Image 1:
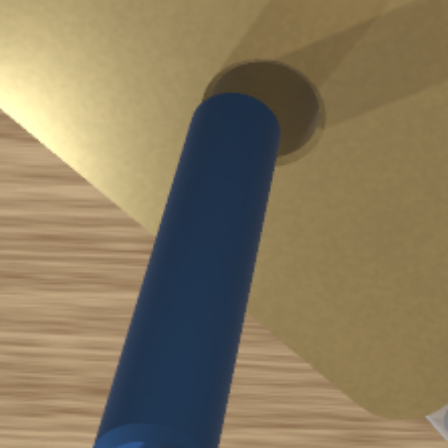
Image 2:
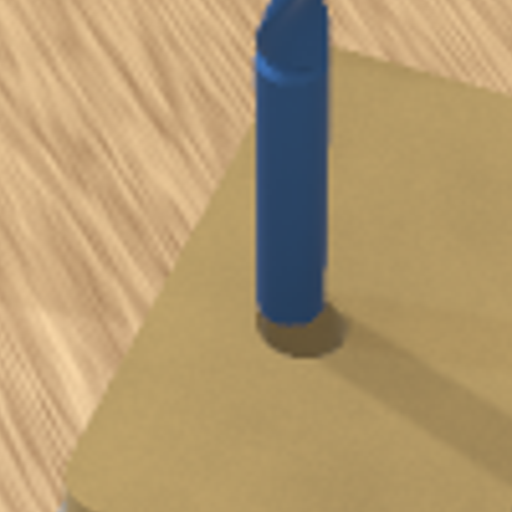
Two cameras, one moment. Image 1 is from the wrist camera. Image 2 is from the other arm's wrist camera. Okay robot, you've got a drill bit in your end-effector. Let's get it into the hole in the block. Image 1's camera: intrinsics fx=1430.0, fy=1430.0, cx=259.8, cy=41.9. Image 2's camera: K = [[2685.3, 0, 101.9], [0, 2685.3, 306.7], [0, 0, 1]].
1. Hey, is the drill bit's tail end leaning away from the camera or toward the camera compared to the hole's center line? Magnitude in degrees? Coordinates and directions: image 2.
1° toward

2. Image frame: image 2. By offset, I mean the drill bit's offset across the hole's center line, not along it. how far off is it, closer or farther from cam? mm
farther, 1.8 mm

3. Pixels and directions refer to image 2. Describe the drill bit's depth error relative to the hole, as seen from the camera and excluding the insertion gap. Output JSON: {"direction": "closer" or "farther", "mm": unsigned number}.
{"direction": "farther", "mm": 1.8}

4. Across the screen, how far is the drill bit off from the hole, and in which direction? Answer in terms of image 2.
1.8 mm to the left

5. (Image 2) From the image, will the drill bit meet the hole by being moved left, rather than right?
No

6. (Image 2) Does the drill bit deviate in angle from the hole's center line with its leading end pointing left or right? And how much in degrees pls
3° right

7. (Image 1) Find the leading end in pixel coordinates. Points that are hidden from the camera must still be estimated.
(236, 126)

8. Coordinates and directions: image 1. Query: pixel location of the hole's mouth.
(263, 114)

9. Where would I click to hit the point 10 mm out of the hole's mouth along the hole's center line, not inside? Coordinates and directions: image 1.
(250, 169)

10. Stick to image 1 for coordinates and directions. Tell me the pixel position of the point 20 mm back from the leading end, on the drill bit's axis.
(204, 256)

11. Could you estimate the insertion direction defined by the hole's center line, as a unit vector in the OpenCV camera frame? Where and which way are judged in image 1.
[0.12, -0.46, 0.88]

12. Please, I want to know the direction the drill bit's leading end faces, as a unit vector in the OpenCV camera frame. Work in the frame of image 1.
[0.12, -0.51, 0.85]

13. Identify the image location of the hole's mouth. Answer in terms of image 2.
(303, 323)

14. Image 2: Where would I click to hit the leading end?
(291, 304)

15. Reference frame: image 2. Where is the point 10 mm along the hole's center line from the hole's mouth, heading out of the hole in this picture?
(307, 270)

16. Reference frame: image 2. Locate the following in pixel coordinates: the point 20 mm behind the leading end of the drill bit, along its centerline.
(291, 198)

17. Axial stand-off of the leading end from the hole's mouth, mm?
1.3 mm

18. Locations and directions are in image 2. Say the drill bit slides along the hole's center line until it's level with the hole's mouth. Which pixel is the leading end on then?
(290, 311)

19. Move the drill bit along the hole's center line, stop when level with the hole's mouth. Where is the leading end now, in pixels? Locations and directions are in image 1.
(238, 119)
